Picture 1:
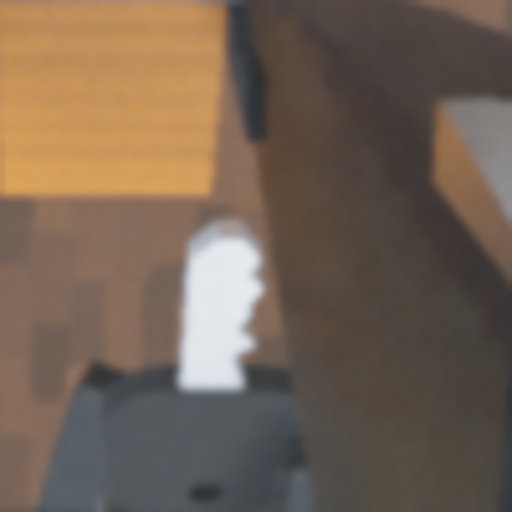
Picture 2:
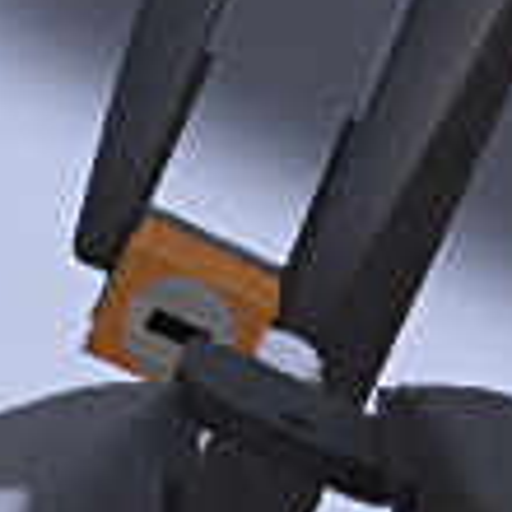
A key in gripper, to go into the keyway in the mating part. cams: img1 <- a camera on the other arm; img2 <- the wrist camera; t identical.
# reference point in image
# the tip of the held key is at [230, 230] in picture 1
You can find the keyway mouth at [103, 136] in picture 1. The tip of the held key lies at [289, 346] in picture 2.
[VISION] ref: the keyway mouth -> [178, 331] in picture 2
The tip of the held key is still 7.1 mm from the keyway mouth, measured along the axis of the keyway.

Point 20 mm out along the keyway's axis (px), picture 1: [99, 274]
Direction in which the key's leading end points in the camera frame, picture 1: [0.01, -0.73, -0.68]
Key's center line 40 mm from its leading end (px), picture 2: [289, 434]
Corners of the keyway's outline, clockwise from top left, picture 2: [153, 305], [213, 333], [202, 356], [143, 328]
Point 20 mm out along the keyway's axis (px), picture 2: [165, 366]
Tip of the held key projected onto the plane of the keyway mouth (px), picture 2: [289, 334]
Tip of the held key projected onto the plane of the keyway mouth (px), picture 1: [235, 179]

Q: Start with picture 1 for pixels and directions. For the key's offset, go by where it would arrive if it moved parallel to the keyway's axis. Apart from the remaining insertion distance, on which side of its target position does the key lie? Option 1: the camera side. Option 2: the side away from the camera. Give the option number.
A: 1

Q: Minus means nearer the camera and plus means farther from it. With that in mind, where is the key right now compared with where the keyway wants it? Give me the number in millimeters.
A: -4 mm

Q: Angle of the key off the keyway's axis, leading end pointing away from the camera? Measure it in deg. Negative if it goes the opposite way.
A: 0

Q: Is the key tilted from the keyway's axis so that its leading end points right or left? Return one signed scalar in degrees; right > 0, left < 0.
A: 0

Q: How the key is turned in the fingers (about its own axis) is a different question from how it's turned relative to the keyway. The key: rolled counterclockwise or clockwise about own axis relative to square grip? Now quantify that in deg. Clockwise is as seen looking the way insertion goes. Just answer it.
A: Clockwise, 25°
